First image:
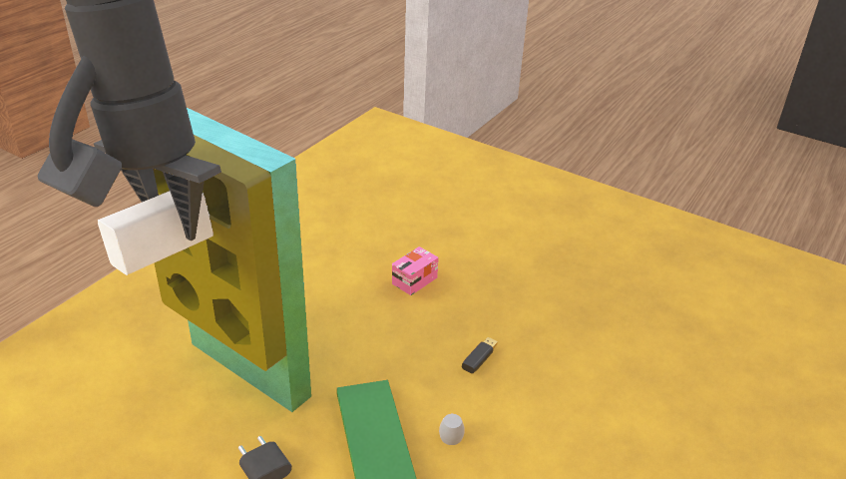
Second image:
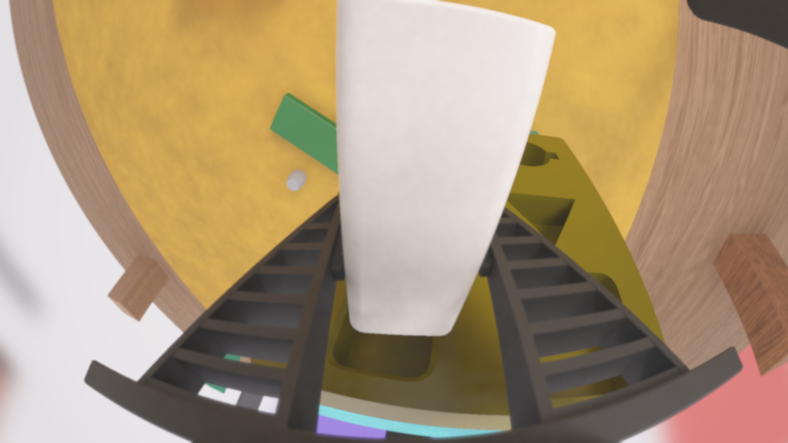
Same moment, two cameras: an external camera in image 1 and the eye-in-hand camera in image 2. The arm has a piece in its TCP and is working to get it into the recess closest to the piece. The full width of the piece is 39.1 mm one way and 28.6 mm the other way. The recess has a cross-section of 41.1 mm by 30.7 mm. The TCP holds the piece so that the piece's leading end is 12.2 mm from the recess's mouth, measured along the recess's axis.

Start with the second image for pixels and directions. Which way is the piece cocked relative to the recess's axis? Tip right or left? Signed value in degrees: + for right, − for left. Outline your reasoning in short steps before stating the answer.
Tip at x=402, y=278
50 mm back along its center line: x=424, y=122
If it were straight, that would be at x=392, y=119
The difference has a component of 30.9 px right
At about 4.95 px/mm, that's 30.9 / 4.95 = 6.2 mm
Its tail end leans asin(6.2 / 50) = 7° that way, so its tip points left
Answer: -7
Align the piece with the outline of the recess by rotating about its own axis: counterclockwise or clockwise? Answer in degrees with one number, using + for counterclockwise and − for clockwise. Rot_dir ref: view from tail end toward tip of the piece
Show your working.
Across its tip, its midline runs from x=357, y=275 to x=446, y=280
Matched to the recess, that would run from x=358, y=270 to x=446, y=286
So it's rolled about 10° counterclockwise
Answer: -10
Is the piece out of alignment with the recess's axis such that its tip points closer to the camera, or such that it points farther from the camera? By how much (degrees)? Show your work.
If it were straight, the piece would be seen about 39° from end-on
It's seen about 38° from end-on
Its tail end leans 39 - 38 = 1° closer to the camera, so its tip points farther from the camera
Answer: farther, 1°
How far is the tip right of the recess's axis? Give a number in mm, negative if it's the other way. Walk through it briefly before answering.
Tip at x=402, y=278, recess at x=389, y=313
Gap along the axis ≈ 12.2 mm
Pushed straight in, it lands at x=403, y=301
Its miss has a component of 15.4 px right
Scale that way ≈ 2.99 px/mm
Offset = 15.4 / 2.99 = 5.2 mm
Answer: +5.2
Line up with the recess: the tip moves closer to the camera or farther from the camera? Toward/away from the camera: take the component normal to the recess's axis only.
closer
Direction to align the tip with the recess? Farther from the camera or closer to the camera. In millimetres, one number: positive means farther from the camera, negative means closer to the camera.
-4.6
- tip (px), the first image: x=199, y=210
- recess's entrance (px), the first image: x=214, y=199
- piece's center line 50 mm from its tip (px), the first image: x=141, y=235
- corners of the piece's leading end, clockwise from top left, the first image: x=185, y=183, x=203, y=193, x=214, y=236, x=195, y=226
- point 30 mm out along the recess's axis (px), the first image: x=183, y=215
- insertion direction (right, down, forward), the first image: [0.61, -0.45, 0.65]
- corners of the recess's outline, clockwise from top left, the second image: x=361, y=263, x=441, y=271, x=427, y=377, x=327, y=360
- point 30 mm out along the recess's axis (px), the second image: x=380, y=250
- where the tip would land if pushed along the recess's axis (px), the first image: x=211, y=203
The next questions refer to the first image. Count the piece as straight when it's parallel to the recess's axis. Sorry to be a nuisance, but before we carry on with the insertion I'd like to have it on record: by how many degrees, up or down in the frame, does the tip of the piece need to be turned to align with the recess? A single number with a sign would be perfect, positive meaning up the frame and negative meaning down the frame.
+5°
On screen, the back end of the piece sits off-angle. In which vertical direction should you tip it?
Down
